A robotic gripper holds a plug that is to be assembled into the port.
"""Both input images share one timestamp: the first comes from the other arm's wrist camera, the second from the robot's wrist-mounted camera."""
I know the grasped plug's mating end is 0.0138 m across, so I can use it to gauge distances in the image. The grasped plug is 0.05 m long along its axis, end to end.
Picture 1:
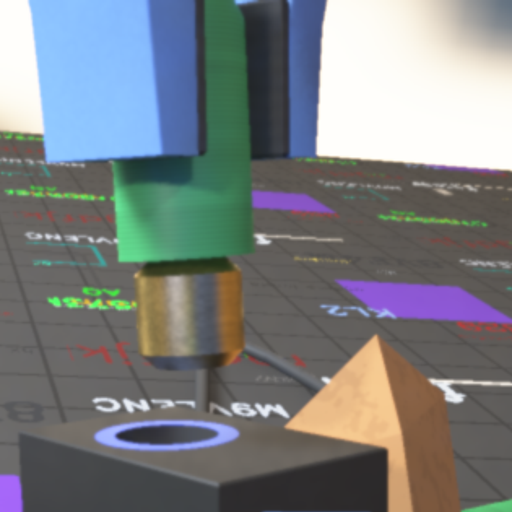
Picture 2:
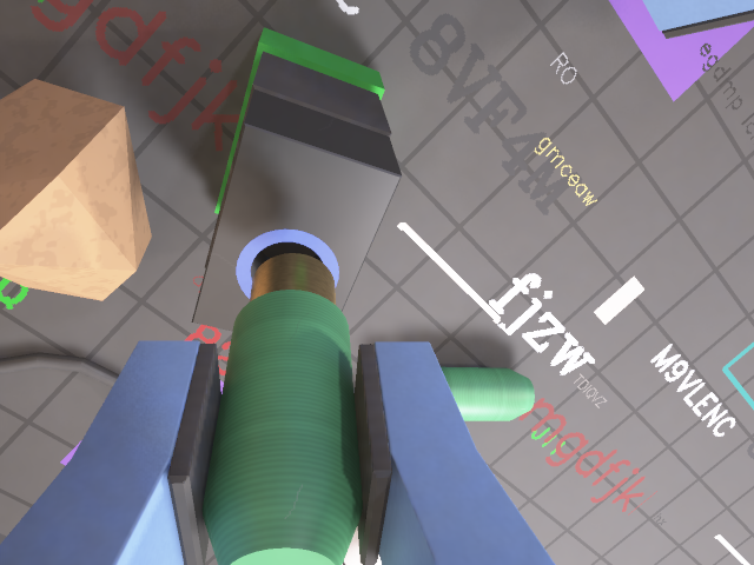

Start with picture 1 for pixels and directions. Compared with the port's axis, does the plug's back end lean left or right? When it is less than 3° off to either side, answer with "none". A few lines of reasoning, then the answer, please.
Tip at (192, 365)
20 mm back along its center line: (184, 209)
If it were straight, that would be at (189, 209)
The difference has a component of 5.0 px left
At about 7.89 px/mm, that's 5.0 / 7.89 = 0.6 mm
Its back end leans asin(0.6 / 20) = 2° that way, so its tip points right
So: none
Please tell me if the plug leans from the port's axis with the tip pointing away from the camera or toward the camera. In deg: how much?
Toward, 1°
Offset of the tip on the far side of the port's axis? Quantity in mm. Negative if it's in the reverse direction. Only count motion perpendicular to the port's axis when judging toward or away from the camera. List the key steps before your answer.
Picture 1: tip at (192, 365), port at (166, 434)
Picture 2: tip at (294, 279), port at (288, 273)
Let g be the gap along the axis, d the offset away from picture 1's camera, and s the offset to the right in picture 1
s ≈ 3.6 mm
In picture 1 it looks 8.9 mm out along the axis: 0.98 g + 0.2 d = 8.9
In picture 2 it looks 1.1 mm across the axis (right is positive): -0.79 d - 0.61 s = 1.1
Solving: g = 9.9 mm, d = -4.2 mm
So: -4.2
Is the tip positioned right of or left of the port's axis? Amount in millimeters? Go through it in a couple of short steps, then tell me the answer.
Tip at (192, 365), port at (166, 434)
Gap along the axis ≈ 9.9 mm
Pushed straight in, it lands at (194, 440)
Its miss has a component of 27.3 px right
Scale that way ≈ 7.54 px/mm
Offset = 27.3 / 7.54 = 3.6 mm
So: Right, 3.6 mm
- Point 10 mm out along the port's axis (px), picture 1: (164, 361)
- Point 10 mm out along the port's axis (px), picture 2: (286, 305)
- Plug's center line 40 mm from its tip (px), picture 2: (285, 489)
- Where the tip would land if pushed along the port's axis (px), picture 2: (295, 249)
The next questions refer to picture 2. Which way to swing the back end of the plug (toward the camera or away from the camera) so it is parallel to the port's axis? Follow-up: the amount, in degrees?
Toward, 2°
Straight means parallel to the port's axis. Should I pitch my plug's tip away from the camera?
Yes.
